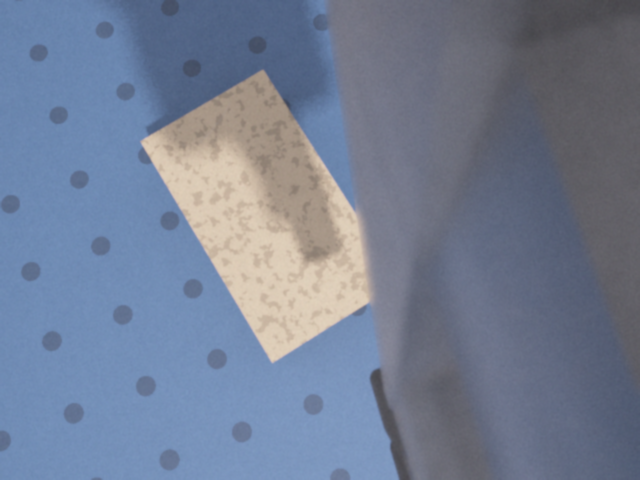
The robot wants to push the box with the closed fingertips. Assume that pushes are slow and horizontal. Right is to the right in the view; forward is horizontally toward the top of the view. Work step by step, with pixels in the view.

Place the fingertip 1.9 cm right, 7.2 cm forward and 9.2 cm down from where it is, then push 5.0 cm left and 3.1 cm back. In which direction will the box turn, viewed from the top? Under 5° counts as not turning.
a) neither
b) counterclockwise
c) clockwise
Center of mass: (270, 216)
Path: (424, 148) to (275, 239)
Looking along the push, its line passes 0.8 cm left of the center of mass.
Pushing on the left turns it clockwise.
Answer: c
